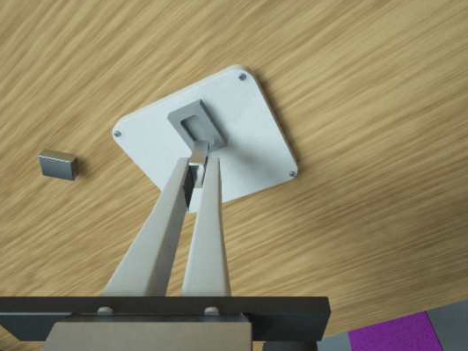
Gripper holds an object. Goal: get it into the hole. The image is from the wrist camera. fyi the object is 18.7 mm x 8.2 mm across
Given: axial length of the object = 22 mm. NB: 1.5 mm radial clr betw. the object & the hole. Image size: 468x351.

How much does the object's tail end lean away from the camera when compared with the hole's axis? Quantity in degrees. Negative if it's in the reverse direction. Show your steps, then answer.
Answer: If it were straight, the object would be seen about 38° from end-on
It's seen about 40° from end-on
Its tail end leans 40 - 38 = 2° further from the camera, so its leading end points nearer to the camera
So: 2
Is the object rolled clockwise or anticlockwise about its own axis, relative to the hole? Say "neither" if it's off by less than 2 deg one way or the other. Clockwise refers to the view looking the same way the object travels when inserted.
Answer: Clockwise
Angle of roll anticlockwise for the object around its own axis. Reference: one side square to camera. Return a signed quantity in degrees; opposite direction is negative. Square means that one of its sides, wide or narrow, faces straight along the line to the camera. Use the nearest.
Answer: 15
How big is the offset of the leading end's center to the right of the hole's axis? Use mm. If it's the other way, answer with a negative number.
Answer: 6.0
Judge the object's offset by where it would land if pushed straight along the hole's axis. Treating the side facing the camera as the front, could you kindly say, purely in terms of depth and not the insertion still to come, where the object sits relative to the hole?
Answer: Behind it
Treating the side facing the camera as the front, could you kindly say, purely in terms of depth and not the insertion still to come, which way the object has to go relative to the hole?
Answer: Toward the front
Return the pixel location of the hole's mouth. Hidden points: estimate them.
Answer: (198, 132)
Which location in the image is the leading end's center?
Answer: (203, 152)
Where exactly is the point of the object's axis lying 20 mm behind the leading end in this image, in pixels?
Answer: (199, 175)
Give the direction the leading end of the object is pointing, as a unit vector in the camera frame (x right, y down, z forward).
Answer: [-0.01, -0.65, 0.76]
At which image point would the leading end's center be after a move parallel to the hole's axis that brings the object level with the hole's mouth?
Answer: (205, 143)
